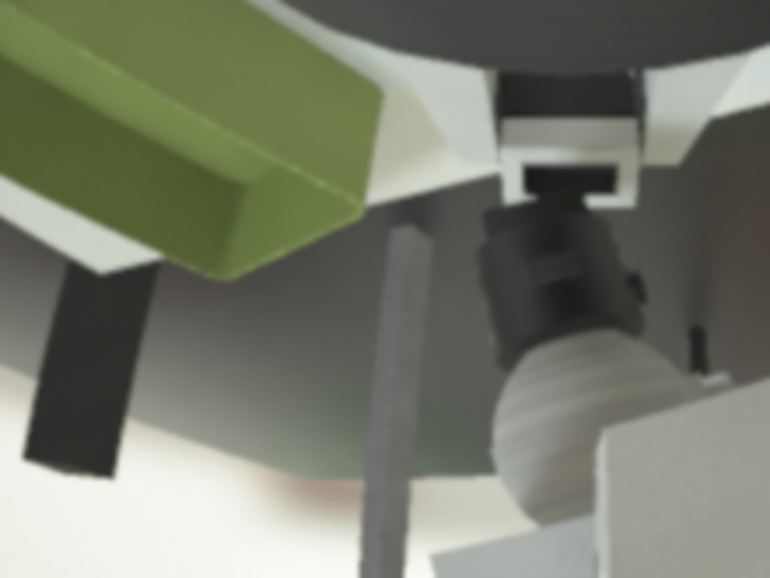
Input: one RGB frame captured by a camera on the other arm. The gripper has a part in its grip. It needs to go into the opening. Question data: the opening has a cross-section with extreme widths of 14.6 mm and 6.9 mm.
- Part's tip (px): (534, 209)
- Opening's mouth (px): (570, 180)
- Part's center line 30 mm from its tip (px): (593, 421)
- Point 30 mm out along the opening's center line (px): (569, 347)
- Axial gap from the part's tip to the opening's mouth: 13.8 mm
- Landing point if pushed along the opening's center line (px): (537, 139)
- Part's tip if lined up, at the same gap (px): (570, 250)
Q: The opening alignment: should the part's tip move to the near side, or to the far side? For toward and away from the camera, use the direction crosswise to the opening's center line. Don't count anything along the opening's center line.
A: Far side
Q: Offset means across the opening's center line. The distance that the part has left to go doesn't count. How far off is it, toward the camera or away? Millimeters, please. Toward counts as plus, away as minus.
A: +8.0 mm
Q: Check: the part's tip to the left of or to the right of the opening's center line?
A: Left
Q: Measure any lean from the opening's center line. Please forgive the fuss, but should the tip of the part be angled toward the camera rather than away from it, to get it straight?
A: No
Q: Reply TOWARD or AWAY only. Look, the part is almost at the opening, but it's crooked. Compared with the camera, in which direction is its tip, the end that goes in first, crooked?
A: TOWARD
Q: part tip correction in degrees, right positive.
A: 14.4
